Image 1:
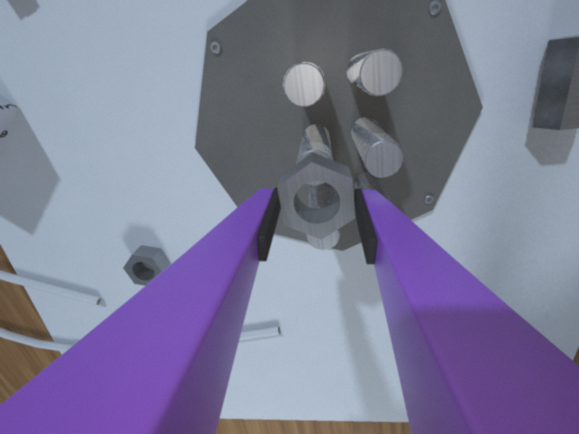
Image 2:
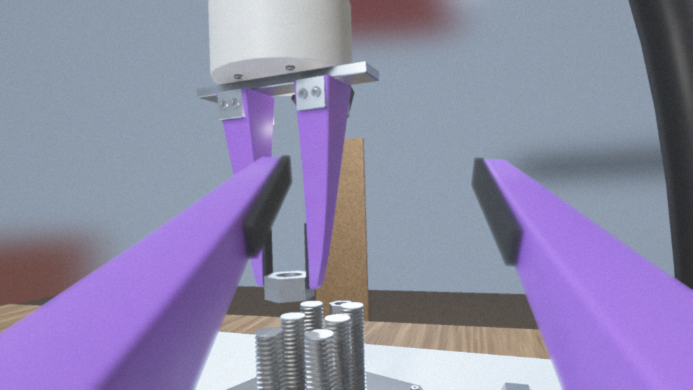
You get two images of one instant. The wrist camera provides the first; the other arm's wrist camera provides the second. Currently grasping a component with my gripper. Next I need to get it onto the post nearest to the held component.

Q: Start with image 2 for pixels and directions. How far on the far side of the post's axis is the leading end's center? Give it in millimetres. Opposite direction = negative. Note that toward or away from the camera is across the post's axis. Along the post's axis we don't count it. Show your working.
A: Image 2: leading end at (289, 297), post at (292, 315)
Image 1: leading end at (317, 189), post at (314, 168)
Let g be the gap along the axis, d the offset away from image 2's camera, and s the offset to the right in image 2
s ≈ -1.4 mm
In image 2 it looks 10.5 mm out along the axis: 0.97 g + 0.24 d = 10.5
In image 1 it looks 7.9 mm out along the axis: 0.29 g - 0.8 d - 0.52 s = 7.9
Solving: g = 12.0 mm, d = -4.6 mm
So: -4.6
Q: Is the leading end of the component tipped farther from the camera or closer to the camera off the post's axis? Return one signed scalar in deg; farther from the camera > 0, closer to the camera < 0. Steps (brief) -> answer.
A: If it were straight, the component would be seen about 78° from end-on
It's seen about 78° from end-on
Its back end leans 78 - 78 = 0°
So: 0
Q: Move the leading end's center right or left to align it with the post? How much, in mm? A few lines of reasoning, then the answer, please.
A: Leading end at (289, 297), post at (292, 315)
Gap along the axis ≈ 11.9 mm
Pushed straight on, it lands at (290, 317)
Its miss has a component of 2.3 px left
Scale that way ≈ 1.68 px/mm
Offset = 2.3 / 1.68 = 1.4 mm
So: right, 1.4 mm
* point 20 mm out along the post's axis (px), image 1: (313, 184)
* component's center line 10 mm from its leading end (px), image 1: (316, 199)
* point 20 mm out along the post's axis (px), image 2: (291, 282)
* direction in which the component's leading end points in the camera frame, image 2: [0.03, 1.00, 0.00]
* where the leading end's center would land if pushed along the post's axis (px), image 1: (317, 179)
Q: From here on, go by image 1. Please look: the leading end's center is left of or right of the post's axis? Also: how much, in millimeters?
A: right, 1.3 mm
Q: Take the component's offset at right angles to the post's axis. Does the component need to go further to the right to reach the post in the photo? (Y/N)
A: N
